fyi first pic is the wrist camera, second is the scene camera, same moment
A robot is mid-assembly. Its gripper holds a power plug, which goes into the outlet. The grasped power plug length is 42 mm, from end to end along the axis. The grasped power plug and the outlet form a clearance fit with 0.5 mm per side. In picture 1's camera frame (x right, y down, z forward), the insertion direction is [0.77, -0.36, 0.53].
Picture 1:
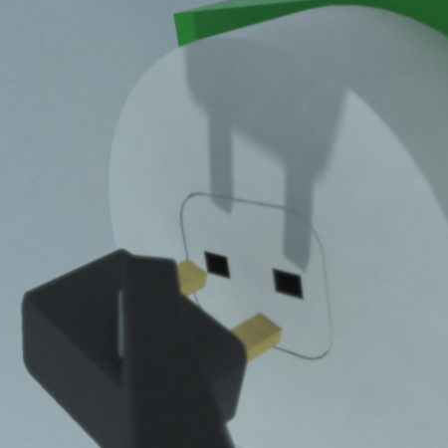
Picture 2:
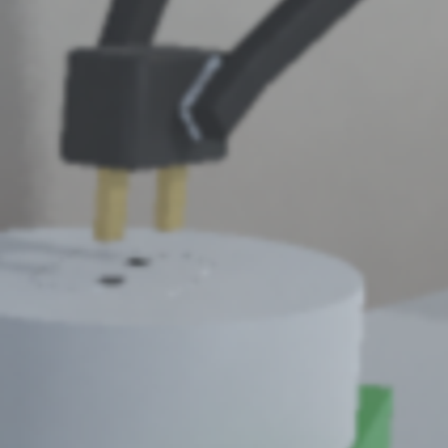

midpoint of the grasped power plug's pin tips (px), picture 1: [233, 298]
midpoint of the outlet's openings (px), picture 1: [250, 273]
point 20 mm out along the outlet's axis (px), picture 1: [184, 308]
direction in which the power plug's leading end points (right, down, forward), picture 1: [0.75, -0.36, 0.56]
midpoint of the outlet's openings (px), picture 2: [124, 271]
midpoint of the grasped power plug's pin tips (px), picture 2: [138, 235]
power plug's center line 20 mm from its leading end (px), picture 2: [145, 147]
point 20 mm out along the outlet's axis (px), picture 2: [130, 182]
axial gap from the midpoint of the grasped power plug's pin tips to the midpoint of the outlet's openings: 7.9 mm
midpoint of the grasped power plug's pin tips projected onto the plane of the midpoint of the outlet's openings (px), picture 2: [136, 270]
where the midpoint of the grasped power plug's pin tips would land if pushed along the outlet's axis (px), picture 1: [258, 284]
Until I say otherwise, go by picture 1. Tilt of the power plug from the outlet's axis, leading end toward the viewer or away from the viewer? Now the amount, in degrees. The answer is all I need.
1° away
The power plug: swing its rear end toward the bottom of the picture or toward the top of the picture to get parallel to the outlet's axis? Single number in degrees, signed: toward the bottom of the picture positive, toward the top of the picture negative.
-1
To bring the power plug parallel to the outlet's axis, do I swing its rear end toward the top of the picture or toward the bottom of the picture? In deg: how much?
1° up
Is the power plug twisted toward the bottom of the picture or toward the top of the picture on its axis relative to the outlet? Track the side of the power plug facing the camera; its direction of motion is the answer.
down
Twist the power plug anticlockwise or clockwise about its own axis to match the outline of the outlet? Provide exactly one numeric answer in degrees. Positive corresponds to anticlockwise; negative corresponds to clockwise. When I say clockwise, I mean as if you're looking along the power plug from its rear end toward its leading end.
+23
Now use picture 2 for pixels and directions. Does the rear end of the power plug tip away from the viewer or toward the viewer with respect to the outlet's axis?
away
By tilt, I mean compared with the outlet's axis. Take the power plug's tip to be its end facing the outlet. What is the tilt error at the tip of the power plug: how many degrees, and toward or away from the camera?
2° toward the camera
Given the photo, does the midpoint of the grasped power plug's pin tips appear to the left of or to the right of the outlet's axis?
right
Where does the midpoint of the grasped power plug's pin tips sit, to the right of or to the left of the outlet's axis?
right
